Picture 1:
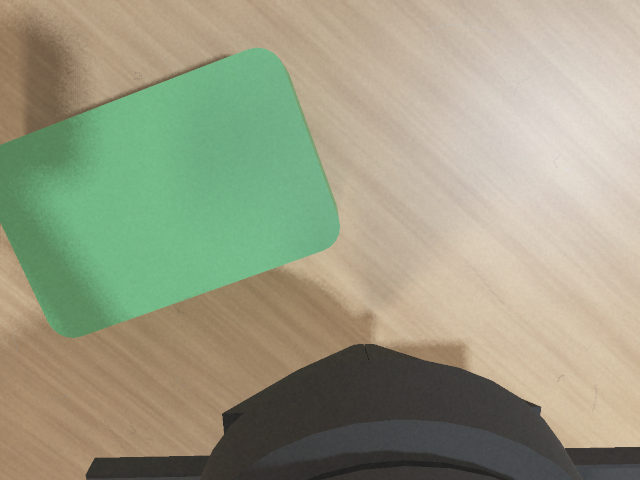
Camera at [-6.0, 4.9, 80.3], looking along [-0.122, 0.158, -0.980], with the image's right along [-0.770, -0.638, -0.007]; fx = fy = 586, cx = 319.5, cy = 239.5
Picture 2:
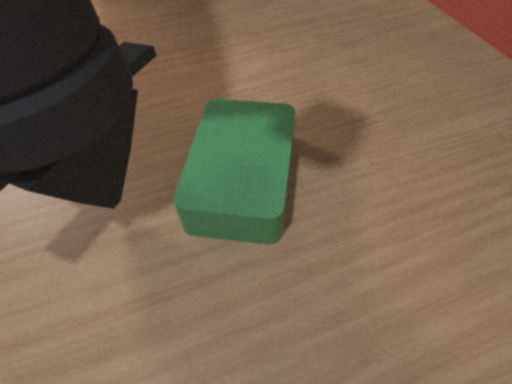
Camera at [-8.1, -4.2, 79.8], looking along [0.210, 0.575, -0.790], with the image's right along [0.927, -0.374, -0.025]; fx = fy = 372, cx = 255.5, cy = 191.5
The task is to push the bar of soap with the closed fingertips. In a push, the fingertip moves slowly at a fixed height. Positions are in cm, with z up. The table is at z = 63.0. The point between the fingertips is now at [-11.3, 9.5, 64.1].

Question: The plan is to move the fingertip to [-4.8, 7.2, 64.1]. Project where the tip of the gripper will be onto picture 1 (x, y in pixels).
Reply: [237, 158]

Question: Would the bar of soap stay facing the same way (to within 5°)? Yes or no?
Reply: No

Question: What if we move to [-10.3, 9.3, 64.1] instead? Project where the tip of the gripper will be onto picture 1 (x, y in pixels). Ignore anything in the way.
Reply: [342, 334]

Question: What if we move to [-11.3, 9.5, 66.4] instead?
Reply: [369, 396]
